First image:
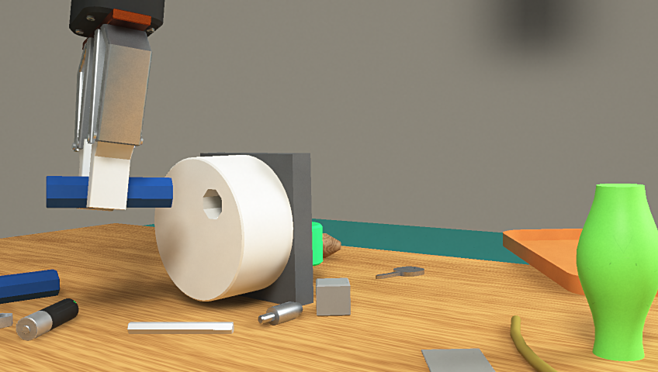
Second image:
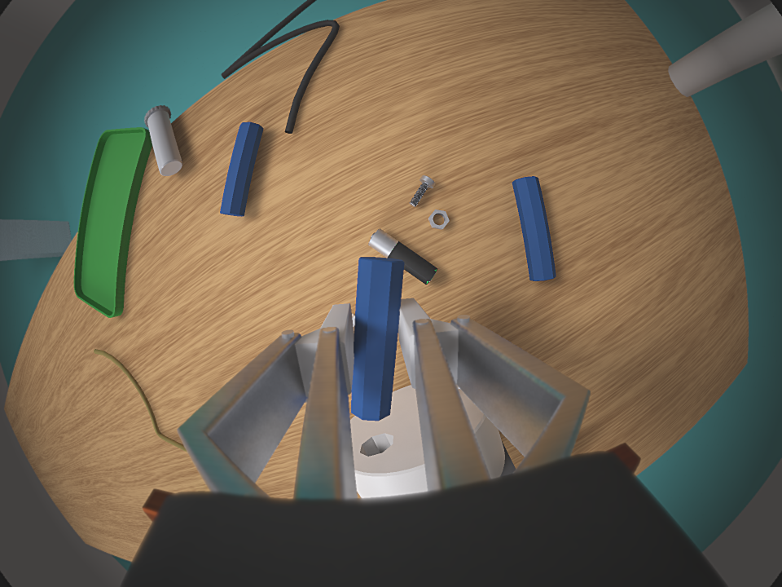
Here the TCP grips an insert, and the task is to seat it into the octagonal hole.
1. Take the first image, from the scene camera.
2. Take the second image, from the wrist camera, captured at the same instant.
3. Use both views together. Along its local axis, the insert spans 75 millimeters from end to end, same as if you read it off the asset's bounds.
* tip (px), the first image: (170, 192)
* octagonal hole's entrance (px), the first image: (212, 204)
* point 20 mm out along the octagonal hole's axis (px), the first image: (187, 206)
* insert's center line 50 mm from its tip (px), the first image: (89, 192)
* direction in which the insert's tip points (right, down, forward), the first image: [0.93, 0.01, 0.36]
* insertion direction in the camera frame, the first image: [0.67, -0.07, 0.73]
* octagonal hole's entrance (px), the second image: (376, 444)
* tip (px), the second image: (370, 410)
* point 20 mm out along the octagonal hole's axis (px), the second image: (362, 416)
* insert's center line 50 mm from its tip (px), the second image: (377, 315)
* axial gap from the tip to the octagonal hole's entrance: 26.7 mm
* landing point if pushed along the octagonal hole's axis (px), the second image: (390, 449)
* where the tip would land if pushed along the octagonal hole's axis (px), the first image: (203, 189)
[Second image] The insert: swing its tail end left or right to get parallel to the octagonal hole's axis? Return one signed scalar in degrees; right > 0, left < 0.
-24
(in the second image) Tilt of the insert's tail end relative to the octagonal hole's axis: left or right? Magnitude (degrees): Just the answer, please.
right, 24°
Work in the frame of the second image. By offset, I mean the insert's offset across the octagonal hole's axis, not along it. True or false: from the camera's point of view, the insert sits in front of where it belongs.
True
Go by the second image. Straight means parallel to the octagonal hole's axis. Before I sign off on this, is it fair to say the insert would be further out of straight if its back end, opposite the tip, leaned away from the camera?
No
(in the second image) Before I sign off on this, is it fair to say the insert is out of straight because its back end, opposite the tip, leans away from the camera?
No
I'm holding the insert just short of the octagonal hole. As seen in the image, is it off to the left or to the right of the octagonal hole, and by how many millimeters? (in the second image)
To the right, 5.2 mm
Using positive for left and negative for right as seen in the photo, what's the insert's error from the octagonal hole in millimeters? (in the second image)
-5.2 mm
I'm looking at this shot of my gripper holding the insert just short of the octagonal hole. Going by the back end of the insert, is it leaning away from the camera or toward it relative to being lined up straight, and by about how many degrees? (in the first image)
Away from the camera, 26°
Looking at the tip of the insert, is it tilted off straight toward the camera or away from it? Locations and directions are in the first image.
Toward
